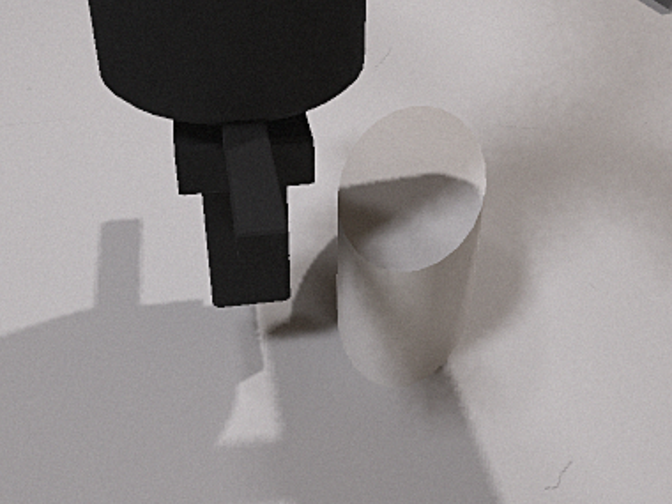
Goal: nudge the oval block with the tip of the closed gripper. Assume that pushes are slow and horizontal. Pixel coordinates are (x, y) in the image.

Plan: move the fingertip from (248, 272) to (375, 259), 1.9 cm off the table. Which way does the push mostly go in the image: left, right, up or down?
right

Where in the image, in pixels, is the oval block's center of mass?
(409, 233)

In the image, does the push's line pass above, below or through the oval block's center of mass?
Below it

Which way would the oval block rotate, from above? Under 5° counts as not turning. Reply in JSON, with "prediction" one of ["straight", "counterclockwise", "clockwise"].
{"prediction": "counterclockwise"}
